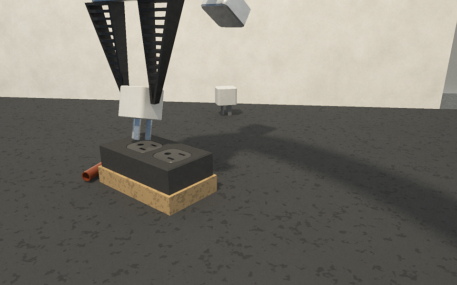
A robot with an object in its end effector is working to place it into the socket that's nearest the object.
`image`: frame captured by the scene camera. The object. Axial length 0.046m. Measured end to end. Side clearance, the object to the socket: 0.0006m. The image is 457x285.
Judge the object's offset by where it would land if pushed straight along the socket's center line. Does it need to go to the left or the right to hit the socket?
right
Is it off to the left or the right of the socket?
left
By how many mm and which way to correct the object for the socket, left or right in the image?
5 mm right
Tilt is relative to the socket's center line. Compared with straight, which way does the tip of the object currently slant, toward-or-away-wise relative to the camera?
Toward the camera
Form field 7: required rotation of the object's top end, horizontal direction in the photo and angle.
Left, 9°
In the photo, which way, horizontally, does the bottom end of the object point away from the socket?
Left
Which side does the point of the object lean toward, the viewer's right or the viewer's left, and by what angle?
The viewer's left, 9°
